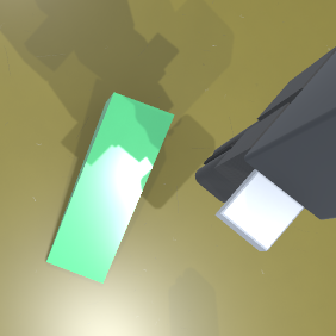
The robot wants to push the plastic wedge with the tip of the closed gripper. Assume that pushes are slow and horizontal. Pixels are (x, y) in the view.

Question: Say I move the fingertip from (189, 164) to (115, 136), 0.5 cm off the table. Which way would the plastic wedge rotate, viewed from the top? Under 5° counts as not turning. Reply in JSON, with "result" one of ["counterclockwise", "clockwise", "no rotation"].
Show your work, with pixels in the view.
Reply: In the view, it goes mostly left.
The center of mass is at (114, 169).
The push's line passes above the center of mass.
Pushing left, above the center of mass, turns it counterclockwise.
Answer: {"result": "counterclockwise"}
